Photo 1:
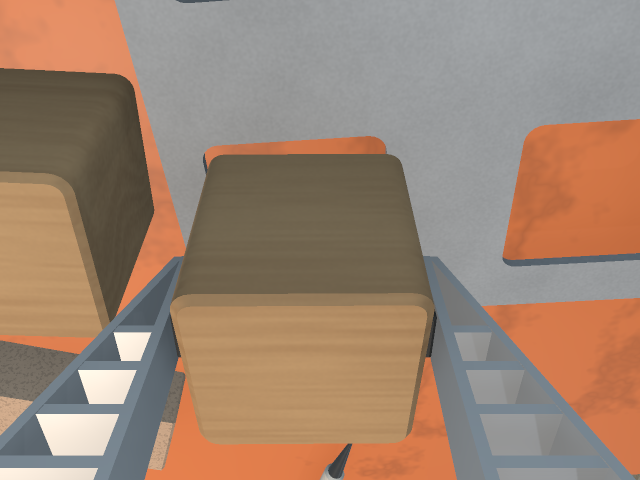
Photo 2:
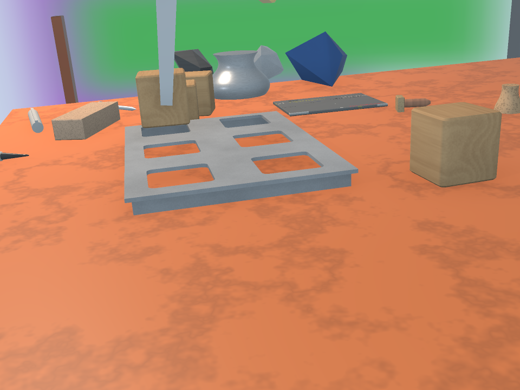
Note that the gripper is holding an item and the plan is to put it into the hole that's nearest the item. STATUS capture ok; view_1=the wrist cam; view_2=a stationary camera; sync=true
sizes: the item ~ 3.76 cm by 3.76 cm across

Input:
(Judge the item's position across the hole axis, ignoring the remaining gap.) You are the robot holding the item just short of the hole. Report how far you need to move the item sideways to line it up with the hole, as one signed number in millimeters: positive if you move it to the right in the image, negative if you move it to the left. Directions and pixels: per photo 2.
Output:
-1.6 mm

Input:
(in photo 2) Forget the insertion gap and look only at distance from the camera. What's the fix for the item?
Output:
Move it away from the camera.

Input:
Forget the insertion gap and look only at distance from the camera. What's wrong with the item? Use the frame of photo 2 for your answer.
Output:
Too close to the camera.

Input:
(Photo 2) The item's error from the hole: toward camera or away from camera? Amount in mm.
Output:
Toward camera, 1.5 mm.
